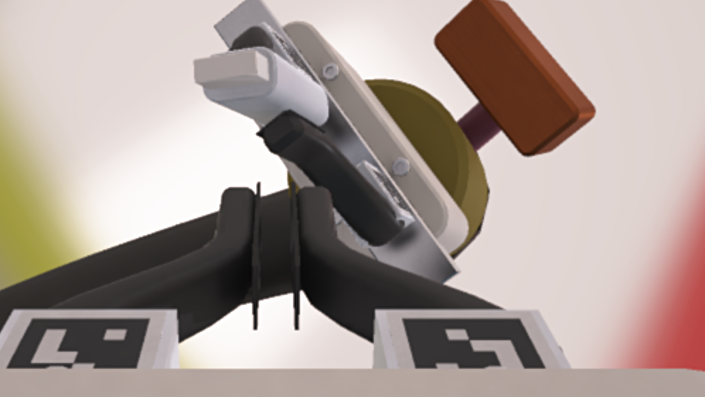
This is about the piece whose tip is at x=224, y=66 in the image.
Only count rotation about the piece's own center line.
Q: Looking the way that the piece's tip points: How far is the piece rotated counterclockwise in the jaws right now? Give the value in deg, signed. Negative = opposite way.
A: 32
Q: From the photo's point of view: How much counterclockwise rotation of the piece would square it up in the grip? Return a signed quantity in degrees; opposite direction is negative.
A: 32
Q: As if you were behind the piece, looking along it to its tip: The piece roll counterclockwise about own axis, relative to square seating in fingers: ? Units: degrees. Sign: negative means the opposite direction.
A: 32
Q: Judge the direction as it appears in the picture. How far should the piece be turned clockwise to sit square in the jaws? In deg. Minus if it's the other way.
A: -32
